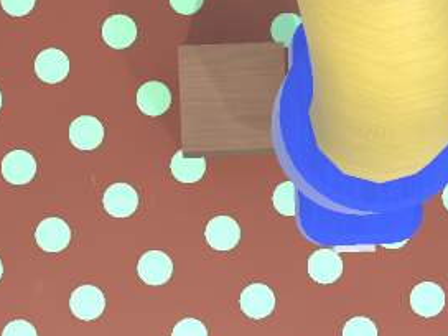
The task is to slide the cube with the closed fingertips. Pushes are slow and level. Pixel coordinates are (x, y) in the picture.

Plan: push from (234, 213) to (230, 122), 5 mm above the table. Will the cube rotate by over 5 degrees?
No.
